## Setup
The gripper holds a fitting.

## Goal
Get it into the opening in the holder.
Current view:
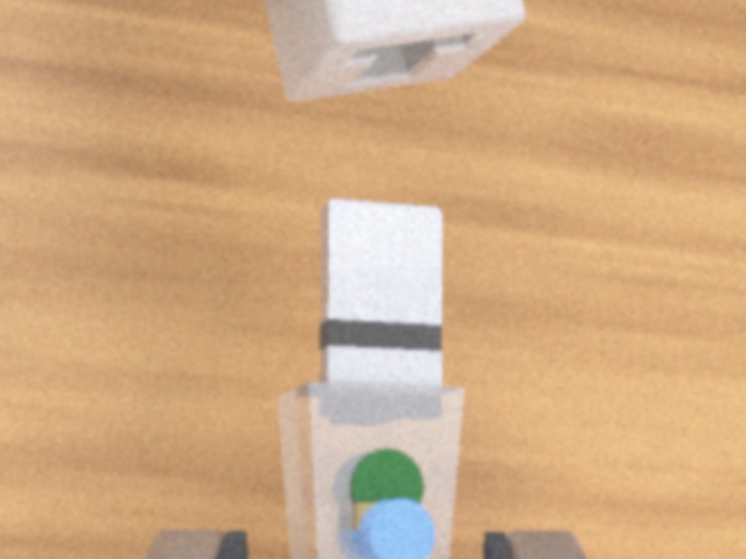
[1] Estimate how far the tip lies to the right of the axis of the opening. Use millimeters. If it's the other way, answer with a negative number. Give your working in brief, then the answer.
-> Tip at [368, 216], opening at [401, 62]
Gap along the axis ≈ 14.9 mm
Pushed straight in, it lands at [337, 75]
Its miss has a component of 65.0 px to the left
Scale that way ≈ 9.56 px/mm
Offset = 65.0 / 9.56 = 6.8 mm
Answer: -6.8
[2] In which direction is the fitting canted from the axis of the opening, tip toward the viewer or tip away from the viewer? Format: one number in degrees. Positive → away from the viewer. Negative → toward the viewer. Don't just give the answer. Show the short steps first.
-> If it were straight, the fitting would be seen about 83° from end-on
It's seen about 76° from end-on
Its back end leans 83 - 76 = 7° toward the viewer, so its tip points away from the viewer
Answer: +7
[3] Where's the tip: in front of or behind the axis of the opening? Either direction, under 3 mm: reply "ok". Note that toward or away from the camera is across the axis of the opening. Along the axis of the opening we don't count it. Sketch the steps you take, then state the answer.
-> Tip at [368, 216], opening at [401, 62]
Gap along the axis ≈ 14.9 mm
Pushed straight in, it lands at [337, 75]
Its miss has a component of 2.5 px toward the viewer
Scale that way ≈ 2.29 px/mm
Offset = 2.5 / 2.29 = 1.1 mm
Answer: ok
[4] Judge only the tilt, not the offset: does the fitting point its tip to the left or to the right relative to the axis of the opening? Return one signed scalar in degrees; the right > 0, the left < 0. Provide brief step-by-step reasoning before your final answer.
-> Tip at [368, 216]
30 mm back along its center line: [367, 501]
If it were straight, that would be at [429, 493]
The difference has a component of 59.9 px to the left
At about 9.45 px/mm, that's 59.9 / 9.45 = 6.3 mm
Its back end leans asin(6.3 / 30) = 12° that way, so its tip points to the right
Answer: +12
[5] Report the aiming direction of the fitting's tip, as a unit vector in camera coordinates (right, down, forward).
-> [0.00, -1.00, 0.05]
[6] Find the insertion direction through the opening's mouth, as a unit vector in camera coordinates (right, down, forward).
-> [-0.22, -0.97, -0.07]
